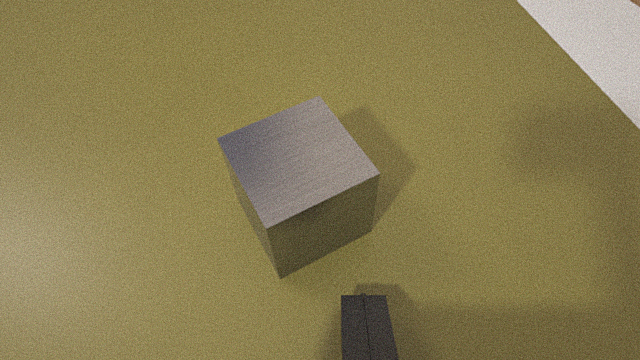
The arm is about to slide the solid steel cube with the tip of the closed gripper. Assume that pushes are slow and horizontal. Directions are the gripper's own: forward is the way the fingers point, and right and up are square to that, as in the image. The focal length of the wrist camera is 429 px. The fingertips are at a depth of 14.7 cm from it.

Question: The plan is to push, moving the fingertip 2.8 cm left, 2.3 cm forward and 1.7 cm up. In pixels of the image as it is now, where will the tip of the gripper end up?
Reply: [286, 231]

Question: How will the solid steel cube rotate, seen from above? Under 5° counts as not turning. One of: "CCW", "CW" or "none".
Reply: CW
